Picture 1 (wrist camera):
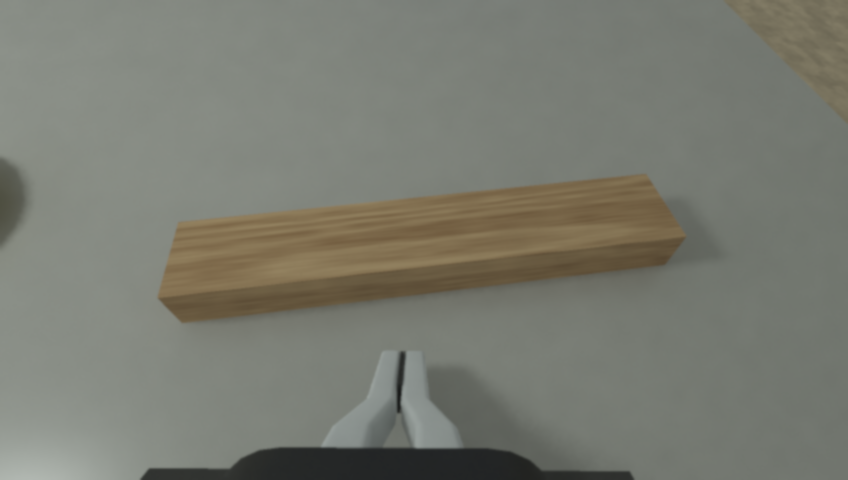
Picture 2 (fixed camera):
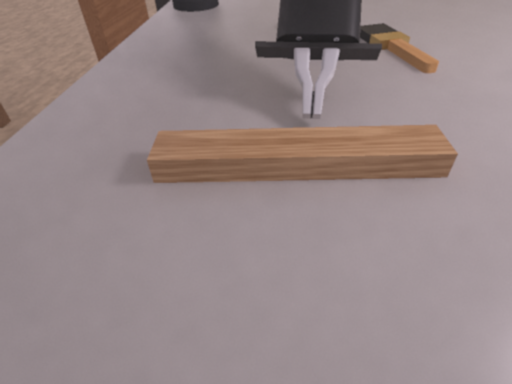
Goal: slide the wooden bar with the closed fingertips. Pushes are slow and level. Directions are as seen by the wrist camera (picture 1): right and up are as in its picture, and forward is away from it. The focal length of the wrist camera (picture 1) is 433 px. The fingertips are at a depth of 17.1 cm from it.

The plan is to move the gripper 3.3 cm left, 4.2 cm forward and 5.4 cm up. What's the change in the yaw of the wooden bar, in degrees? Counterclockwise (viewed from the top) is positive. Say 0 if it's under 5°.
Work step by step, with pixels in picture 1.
The push goes from [403, 364] to [340, 229].
In picture 1, it goes mostly up.
The center of mass is at [427, 244].
The push's line passes left of the center of mass.
Pushing up, left of the center of mass, turns it clockwise.
Answer: -20

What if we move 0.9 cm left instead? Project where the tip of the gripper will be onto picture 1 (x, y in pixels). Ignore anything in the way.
[381, 364]

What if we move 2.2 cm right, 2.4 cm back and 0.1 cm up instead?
[464, 381]

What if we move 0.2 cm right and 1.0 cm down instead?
[408, 389]

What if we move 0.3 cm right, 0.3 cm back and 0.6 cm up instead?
[411, 350]

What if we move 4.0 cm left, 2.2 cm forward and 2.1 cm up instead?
[314, 303]
